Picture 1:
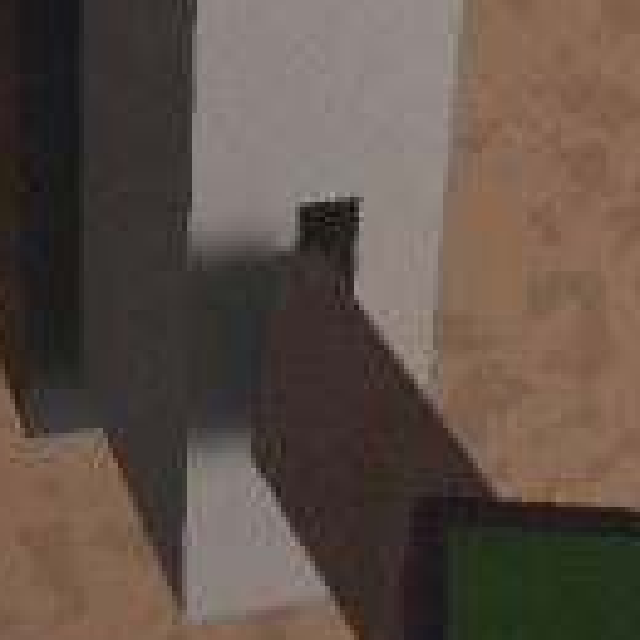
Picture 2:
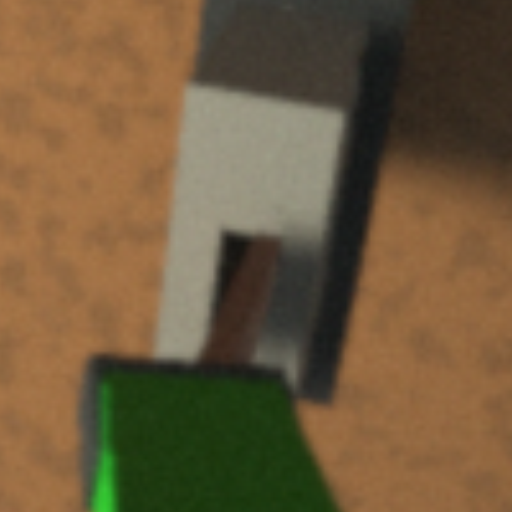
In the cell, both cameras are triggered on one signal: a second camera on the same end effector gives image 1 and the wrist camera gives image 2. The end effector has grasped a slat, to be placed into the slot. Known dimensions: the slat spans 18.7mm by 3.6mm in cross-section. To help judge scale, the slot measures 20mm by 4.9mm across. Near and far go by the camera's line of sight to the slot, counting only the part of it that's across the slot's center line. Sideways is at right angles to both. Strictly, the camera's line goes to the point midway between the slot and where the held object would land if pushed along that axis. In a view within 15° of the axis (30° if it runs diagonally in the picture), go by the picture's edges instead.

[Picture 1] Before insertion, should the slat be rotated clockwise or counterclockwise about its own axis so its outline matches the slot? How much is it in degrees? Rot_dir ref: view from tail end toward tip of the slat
Counterclockwise, 3.6 degrees

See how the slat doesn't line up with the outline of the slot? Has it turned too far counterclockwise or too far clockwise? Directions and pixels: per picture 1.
clockwise
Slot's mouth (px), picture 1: (323, 313)
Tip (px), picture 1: (283, 354)
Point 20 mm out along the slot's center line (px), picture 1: (419, 467)
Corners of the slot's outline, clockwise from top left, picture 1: (298, 204), (360, 196), (346, 414), (287, 424)
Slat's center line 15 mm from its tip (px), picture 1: (357, 471)
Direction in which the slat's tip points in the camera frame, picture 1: [-0.41, -0.40, 0.82]
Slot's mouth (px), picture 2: (230, 296)
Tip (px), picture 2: (256, 294)
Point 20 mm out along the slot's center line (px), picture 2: (196, 380)
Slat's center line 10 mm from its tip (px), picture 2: (239, 334)
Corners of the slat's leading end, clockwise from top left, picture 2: (257, 230), (284, 237), (255, 355), (229, 348)
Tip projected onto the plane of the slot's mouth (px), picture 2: (258, 288)
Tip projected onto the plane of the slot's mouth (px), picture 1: (277, 343)
